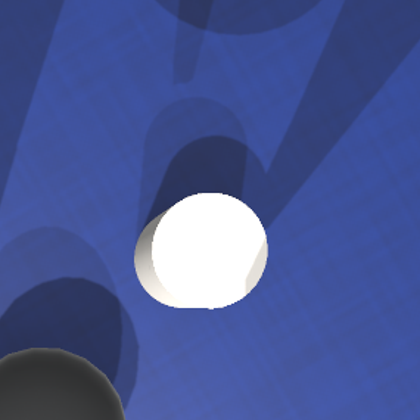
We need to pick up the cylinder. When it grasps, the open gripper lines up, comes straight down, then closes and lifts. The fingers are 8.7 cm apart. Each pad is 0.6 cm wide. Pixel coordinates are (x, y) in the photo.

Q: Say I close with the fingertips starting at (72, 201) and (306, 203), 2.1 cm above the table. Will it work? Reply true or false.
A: false
